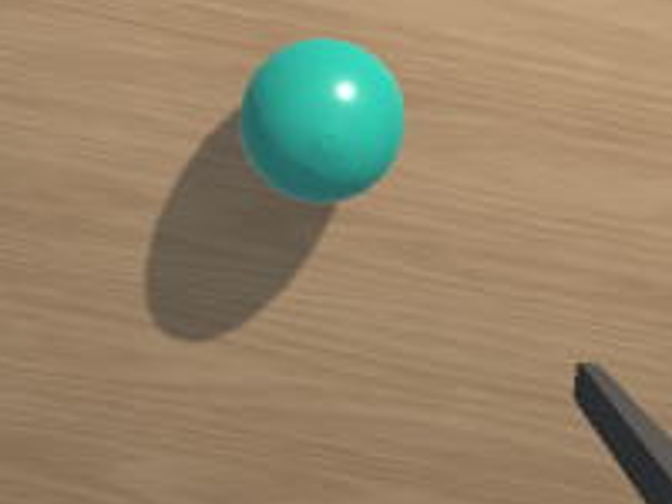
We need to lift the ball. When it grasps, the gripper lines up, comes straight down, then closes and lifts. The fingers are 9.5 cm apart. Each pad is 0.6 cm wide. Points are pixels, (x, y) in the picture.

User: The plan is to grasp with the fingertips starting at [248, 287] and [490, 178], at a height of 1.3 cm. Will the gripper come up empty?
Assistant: Yes
